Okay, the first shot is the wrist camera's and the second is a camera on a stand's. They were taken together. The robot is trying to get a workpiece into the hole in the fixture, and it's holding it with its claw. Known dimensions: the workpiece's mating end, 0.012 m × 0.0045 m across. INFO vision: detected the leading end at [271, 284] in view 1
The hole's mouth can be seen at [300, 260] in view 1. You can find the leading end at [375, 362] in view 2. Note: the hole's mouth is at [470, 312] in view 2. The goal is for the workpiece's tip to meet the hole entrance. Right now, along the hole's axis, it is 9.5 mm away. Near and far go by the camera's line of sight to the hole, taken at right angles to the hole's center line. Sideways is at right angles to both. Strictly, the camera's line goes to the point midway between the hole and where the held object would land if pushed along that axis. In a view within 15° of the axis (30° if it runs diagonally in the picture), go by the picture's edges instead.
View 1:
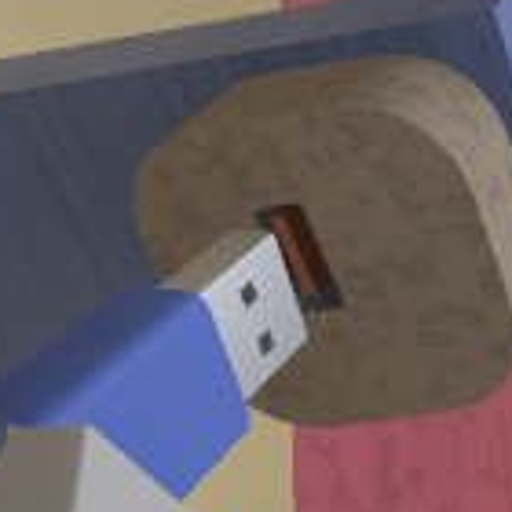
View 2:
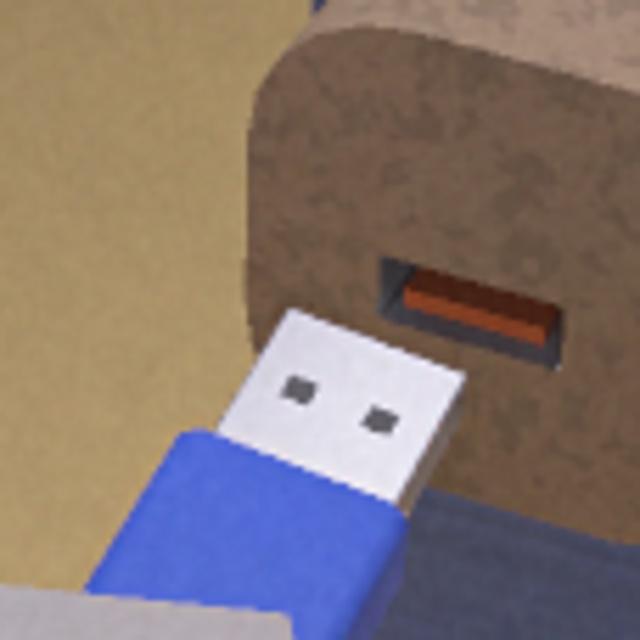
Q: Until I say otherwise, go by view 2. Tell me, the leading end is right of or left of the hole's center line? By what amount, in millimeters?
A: Left, 3 mm
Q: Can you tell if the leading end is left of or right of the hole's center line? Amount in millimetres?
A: Left, 3 mm
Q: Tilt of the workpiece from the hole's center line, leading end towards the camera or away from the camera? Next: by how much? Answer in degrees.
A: Towards, 10°
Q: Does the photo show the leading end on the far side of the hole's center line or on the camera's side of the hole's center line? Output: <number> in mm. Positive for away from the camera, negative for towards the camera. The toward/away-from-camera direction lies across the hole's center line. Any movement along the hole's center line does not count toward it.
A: -1
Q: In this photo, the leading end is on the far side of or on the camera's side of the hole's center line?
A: Camera's side
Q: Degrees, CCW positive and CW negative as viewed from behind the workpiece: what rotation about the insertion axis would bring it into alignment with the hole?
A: 7°
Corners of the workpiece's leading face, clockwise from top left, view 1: [231, 227], [274, 230], [310, 337], [269, 334]
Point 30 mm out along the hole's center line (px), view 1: [154, 443]
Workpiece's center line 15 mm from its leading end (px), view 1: [167, 378]
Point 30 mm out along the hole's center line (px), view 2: [267, 602]
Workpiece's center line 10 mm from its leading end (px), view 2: [307, 479]
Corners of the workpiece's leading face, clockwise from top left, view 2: [288, 305], [469, 373], [462, 419], [284, 351]
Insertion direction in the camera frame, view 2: [0.31, -0.50, 0.81]
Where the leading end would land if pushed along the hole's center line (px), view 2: [436, 277]
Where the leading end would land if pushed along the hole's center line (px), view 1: [309, 237]
